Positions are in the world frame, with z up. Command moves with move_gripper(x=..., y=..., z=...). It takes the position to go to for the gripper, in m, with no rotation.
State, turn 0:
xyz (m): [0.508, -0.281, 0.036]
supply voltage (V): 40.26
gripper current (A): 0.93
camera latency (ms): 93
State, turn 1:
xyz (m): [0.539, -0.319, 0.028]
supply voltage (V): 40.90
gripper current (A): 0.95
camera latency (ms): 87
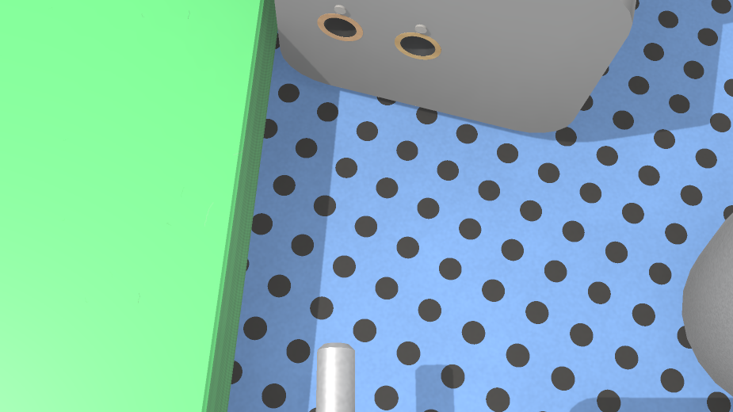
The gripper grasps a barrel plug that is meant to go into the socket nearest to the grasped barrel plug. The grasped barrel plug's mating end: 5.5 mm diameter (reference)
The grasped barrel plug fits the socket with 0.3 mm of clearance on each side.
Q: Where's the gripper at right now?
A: [0.539, -0.319, 0.028]

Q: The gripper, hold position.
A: move_gripper(x=0.539, y=-0.319, z=0.028)

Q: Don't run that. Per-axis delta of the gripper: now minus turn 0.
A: [0.031, -0.038, -0.008]
